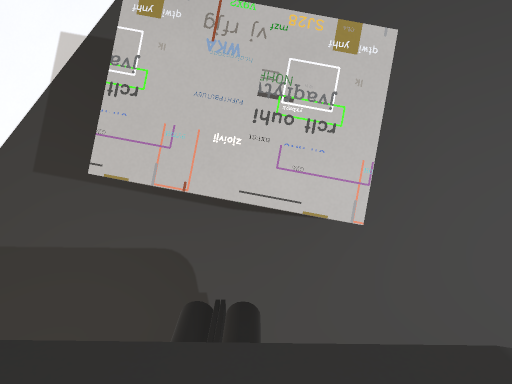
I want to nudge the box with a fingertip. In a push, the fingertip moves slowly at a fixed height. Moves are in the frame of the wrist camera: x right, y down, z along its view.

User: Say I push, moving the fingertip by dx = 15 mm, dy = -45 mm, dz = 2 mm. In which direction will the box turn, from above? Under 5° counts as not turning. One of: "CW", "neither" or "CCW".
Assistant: CCW

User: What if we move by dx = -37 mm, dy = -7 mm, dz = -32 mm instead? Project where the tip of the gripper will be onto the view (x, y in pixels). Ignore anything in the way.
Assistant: [29, 334]

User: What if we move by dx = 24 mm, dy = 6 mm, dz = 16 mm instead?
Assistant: [298, 324]

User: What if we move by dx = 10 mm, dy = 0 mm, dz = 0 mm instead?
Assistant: [256, 322]

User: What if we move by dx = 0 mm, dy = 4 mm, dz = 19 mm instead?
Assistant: [225, 316]

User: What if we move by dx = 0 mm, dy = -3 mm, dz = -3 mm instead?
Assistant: [219, 314]

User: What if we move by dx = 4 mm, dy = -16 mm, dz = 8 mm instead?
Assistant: [237, 261]
